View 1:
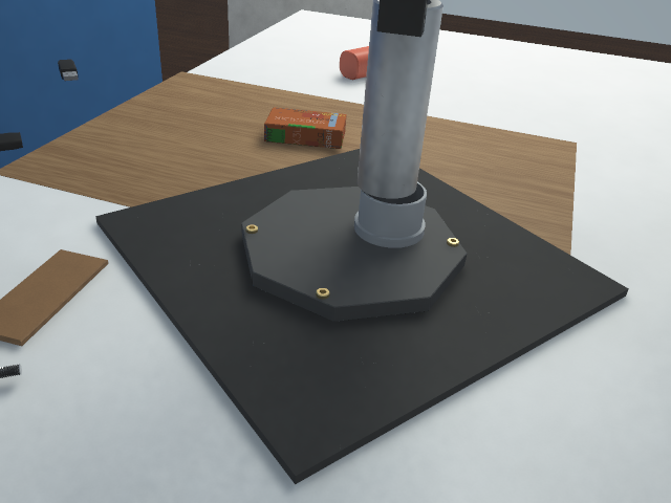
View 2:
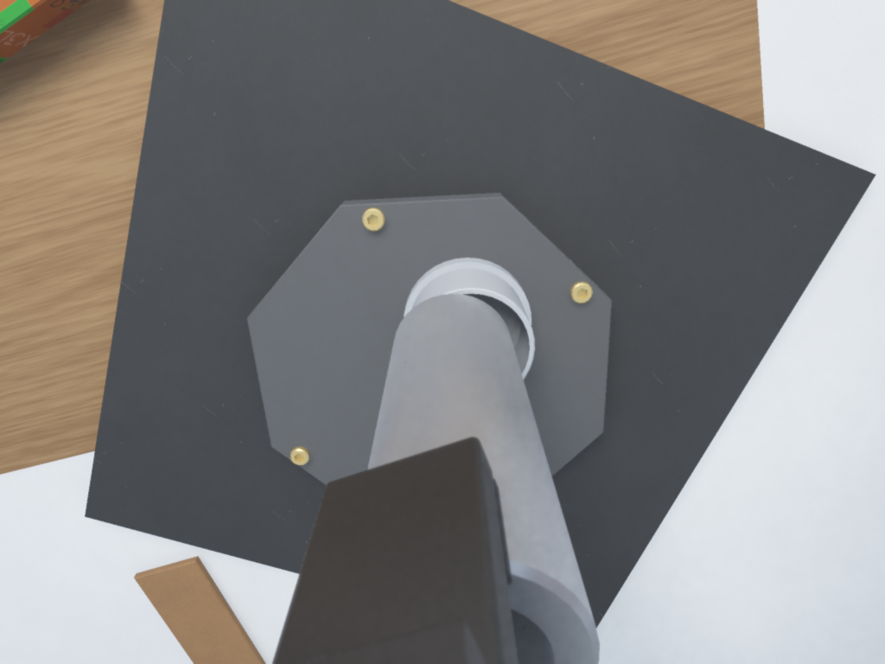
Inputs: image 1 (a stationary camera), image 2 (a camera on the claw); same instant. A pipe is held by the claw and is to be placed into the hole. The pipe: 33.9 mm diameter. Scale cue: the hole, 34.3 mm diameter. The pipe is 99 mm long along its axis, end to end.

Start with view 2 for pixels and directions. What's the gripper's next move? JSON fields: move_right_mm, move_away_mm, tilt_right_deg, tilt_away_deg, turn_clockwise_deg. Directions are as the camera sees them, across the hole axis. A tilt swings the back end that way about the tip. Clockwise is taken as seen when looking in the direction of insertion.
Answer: {"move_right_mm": 5.1, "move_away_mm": 0.9, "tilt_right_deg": 0, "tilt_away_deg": 0, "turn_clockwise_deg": 0}
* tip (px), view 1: (386, 184)
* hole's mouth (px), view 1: (393, 189)
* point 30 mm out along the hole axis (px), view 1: (400, 140)
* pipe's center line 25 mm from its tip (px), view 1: (391, 143)
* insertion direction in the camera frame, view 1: [-0.06, 0.83, 0.55]
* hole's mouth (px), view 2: (470, 350)
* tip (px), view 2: (452, 350)
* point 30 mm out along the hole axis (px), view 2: (476, 399)
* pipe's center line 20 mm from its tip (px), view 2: (453, 381)
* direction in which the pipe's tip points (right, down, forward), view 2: [0.00, -0.37, 0.93]
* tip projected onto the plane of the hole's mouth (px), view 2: (452, 348)
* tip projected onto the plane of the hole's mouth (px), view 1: (386, 186)
